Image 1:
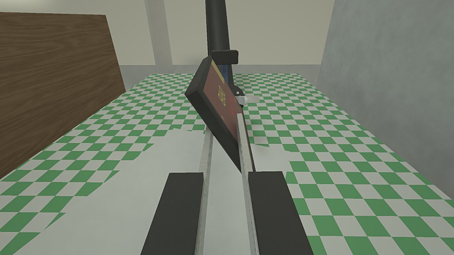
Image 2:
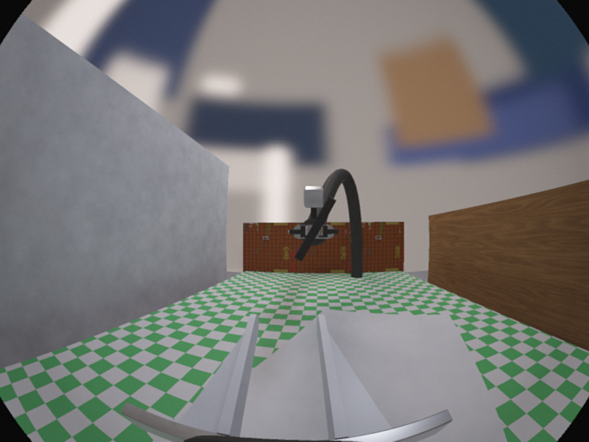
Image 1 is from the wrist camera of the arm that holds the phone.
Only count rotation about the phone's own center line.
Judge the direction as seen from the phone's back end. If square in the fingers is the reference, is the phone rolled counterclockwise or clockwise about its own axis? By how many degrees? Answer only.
Counterclockwise, 30 degrees
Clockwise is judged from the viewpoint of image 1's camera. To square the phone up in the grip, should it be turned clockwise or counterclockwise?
Clockwise
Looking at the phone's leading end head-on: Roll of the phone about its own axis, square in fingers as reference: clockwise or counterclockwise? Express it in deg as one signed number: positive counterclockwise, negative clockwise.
-30
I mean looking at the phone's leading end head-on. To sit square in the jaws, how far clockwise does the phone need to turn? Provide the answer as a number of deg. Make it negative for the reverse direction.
-30
